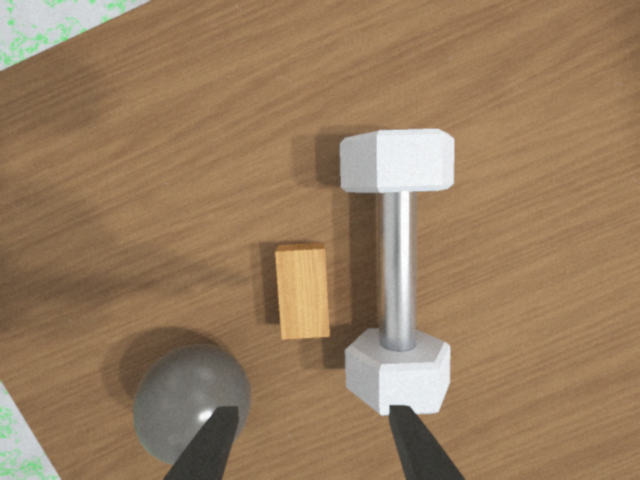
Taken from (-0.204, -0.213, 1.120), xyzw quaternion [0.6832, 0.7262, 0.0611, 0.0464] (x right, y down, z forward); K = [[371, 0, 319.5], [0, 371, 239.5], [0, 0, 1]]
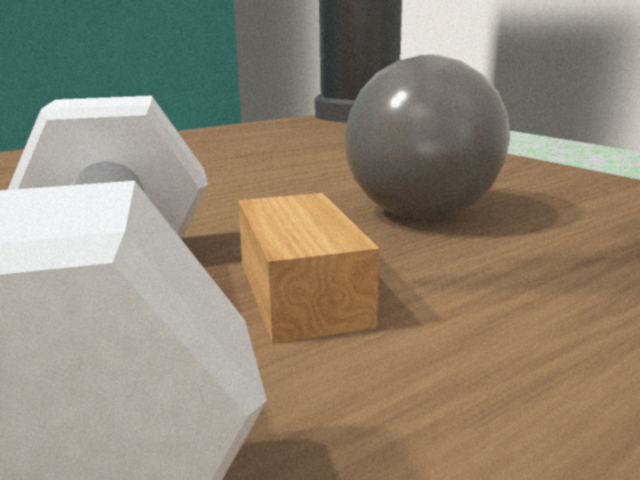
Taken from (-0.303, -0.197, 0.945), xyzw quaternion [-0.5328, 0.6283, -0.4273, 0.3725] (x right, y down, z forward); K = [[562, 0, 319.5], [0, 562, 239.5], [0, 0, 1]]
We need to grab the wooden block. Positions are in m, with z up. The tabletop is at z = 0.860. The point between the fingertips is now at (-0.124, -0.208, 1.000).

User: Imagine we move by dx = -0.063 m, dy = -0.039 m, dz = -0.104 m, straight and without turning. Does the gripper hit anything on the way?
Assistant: No

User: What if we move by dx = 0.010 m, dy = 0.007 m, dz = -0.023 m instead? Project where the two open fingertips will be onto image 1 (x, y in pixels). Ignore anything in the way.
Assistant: (265, 401) and (391, 400)

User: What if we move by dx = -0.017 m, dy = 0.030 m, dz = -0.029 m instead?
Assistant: (323, 338) and (448, 337)

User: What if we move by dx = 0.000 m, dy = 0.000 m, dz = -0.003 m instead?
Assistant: (240, 408) and (387, 407)

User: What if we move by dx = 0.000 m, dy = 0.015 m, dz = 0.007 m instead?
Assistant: (278, 428) and (436, 427)

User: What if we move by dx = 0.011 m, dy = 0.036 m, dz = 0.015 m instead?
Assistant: (340, 477) and (505, 475)

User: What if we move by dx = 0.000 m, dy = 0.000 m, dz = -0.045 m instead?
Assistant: (257, 354) and (369, 353)

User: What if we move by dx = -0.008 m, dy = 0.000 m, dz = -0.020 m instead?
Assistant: (249, 364) and (380, 364)

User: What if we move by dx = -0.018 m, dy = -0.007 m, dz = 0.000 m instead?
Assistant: (218, 365) and (372, 364)
